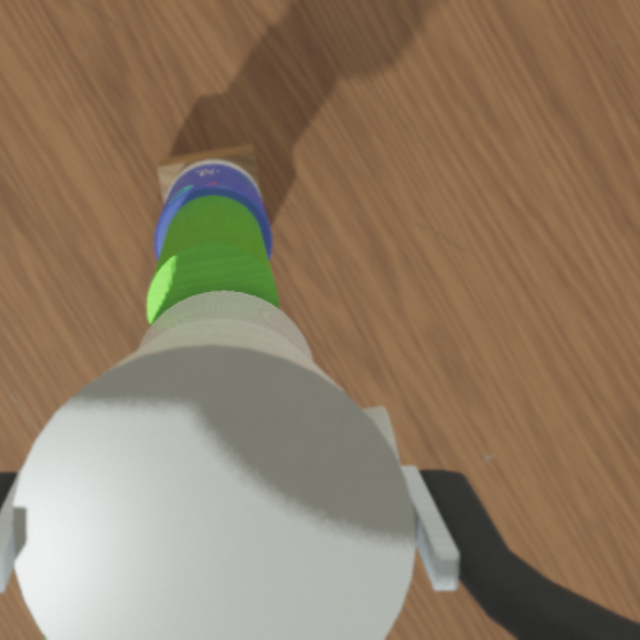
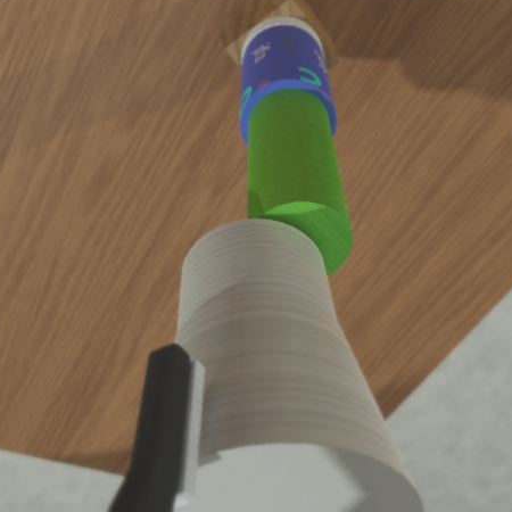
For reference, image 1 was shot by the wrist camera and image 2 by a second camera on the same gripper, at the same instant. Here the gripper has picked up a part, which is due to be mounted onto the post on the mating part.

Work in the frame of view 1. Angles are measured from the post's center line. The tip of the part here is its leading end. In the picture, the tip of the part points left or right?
right
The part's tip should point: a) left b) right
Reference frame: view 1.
a
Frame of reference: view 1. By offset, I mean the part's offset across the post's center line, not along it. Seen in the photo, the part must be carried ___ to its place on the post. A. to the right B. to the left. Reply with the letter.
B
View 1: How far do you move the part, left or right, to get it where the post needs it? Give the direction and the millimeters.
2 mm left
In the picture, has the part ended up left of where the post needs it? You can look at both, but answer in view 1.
No
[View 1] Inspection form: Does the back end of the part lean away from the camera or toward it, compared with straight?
The back end leans 4° toward the camera.
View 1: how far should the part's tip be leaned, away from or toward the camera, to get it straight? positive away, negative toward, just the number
-4°
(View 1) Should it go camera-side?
Yes.
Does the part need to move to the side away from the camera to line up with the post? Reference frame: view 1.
No
